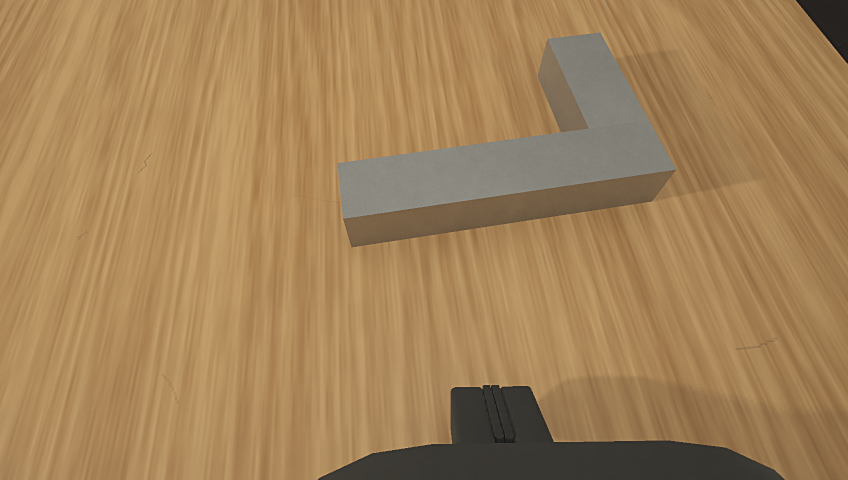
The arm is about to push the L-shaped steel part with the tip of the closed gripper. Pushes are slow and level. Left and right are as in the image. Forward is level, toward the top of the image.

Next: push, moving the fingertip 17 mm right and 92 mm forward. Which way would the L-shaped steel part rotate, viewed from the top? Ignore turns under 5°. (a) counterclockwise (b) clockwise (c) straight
b

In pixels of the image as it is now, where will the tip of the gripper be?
(520, 141)

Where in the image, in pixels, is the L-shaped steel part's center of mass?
(530, 154)

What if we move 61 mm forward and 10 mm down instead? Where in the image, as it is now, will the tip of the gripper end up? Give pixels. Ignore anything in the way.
(474, 226)
